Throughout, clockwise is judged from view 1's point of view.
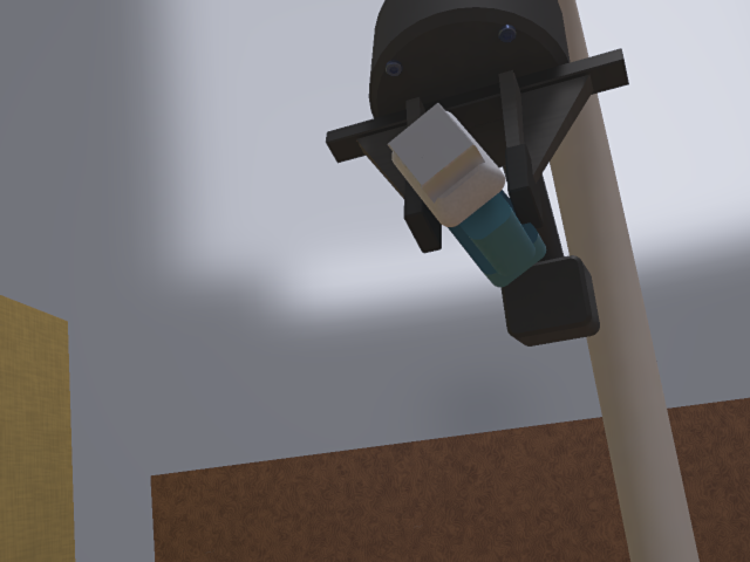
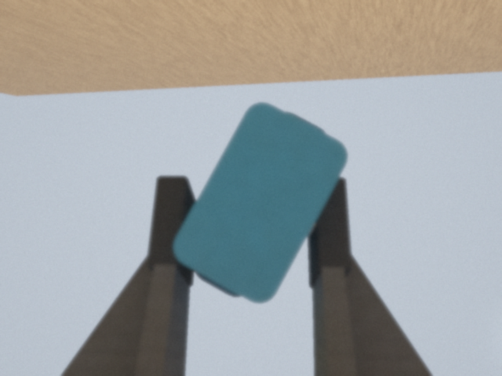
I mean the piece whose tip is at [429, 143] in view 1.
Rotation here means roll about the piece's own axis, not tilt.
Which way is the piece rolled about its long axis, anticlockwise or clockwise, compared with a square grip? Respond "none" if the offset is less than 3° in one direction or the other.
anticlockwise
